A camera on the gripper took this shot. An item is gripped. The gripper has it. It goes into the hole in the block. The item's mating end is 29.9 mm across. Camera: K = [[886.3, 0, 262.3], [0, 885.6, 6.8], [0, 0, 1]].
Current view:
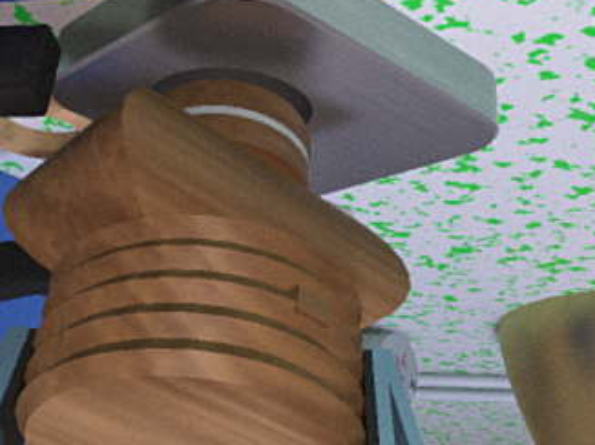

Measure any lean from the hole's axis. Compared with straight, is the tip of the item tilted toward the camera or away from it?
The tip is tilted 17° away from the camera.

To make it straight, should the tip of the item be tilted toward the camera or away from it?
The tip should be tilted 17° toward the camera.

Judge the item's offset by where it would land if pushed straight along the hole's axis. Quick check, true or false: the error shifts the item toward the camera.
True
